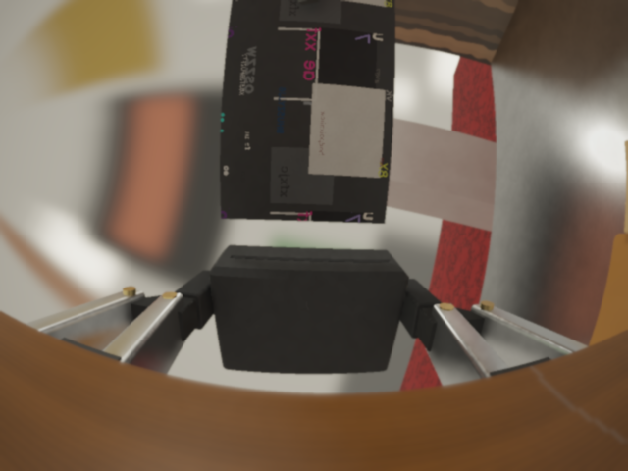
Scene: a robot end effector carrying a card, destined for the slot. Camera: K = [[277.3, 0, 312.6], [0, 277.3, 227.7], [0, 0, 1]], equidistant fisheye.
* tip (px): (303, 221)
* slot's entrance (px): (312, 259)
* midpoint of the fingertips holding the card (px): (314, 6)
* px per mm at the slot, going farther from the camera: 1.1
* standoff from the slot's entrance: 1.3 cm
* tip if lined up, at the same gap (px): (314, 221)
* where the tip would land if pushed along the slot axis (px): (302, 259)

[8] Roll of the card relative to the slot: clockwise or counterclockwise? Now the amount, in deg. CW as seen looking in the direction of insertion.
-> 0°

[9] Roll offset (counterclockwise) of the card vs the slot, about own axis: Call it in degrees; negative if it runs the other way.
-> 0

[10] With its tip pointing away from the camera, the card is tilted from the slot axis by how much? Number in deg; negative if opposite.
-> 0
